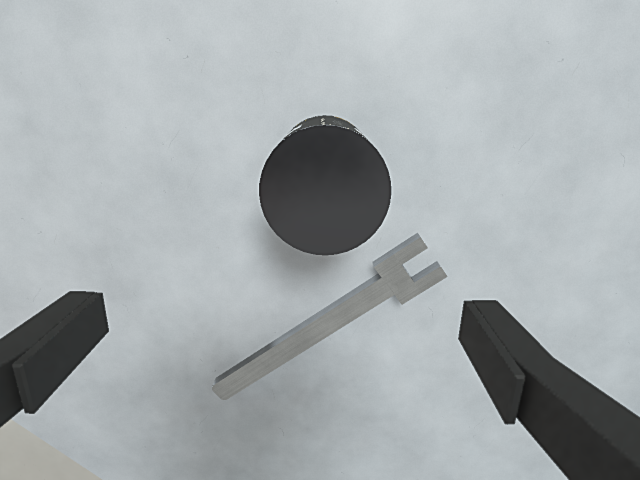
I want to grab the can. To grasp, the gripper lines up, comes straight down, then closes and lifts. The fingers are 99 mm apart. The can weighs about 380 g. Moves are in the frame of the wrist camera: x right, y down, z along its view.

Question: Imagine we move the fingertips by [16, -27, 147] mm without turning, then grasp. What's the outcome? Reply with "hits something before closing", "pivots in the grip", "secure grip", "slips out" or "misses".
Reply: slips out
